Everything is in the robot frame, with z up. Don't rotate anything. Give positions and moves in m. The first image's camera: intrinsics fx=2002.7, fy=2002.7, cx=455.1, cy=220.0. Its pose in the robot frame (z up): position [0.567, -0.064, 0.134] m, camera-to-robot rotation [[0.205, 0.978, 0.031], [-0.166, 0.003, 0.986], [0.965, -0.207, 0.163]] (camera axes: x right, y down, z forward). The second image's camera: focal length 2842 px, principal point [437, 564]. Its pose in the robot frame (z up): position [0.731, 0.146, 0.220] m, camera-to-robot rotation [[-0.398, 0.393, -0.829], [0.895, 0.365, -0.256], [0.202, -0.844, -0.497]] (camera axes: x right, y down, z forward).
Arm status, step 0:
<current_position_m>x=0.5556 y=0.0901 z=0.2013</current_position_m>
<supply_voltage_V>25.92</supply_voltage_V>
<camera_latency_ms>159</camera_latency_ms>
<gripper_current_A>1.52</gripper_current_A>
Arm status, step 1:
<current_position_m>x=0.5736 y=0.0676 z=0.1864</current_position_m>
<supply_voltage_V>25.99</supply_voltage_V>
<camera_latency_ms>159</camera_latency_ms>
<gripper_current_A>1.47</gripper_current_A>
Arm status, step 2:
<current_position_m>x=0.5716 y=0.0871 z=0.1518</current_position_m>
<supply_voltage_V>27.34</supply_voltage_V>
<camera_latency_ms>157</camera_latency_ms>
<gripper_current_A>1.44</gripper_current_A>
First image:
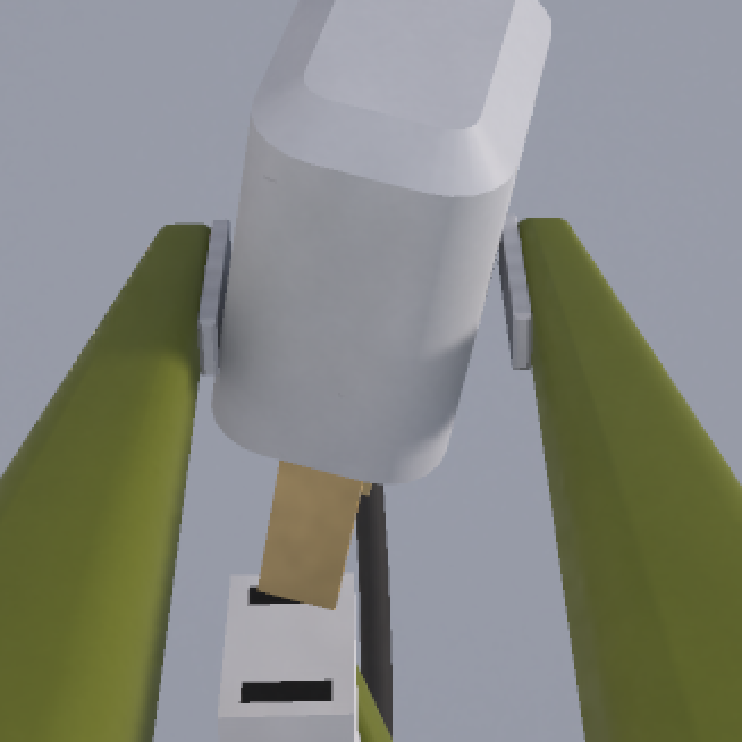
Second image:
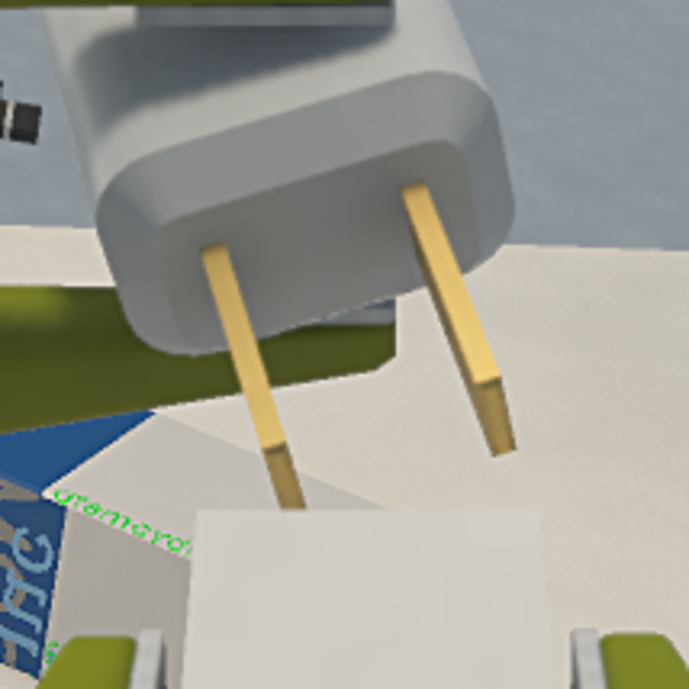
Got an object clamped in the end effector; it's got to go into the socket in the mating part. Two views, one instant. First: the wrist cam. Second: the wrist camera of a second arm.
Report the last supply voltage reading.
27.34 V

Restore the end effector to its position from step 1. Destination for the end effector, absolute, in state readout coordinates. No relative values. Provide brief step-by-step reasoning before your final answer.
Now at x=0.5716 y=0.0871 z=0.1518
Move by x=0.0020 y=-0.0195 z=0.0346
x: 0.5716 + 0.0020 = 0.5736
y: 0.0871 - 0.0195 = 0.0676
z: 0.1518 + 0.0346 = 0.1864
=> x=0.5736 y=0.0676 z=0.1864

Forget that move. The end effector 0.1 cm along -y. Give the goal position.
x=0.5716 y=0.0861 z=0.1518
